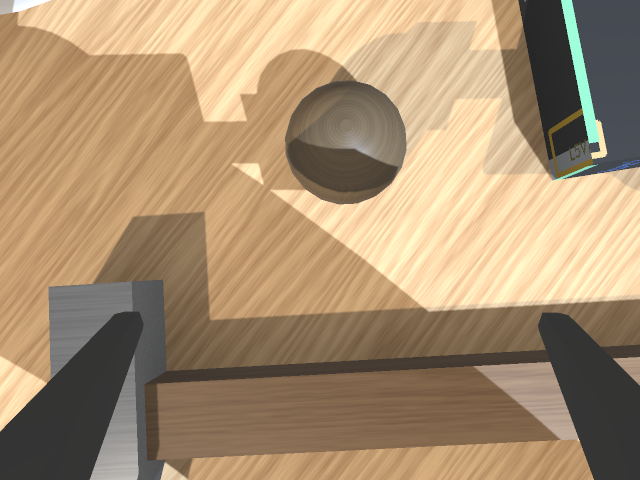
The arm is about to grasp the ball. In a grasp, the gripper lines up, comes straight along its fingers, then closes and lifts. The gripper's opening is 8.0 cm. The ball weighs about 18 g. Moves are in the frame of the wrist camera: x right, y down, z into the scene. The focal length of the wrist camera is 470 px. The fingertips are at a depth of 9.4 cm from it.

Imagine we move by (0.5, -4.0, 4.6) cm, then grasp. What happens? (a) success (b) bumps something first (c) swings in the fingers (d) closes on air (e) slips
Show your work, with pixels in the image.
Open fingertips: (215, 160) and (484, 158)
Their height above the table: 2.9 cm
Way in: clear.
The fingers overlap it by 0.7 cm from their tips.
They meet a corner or a slope.
That's too steep for friction to hold.
Answer: e
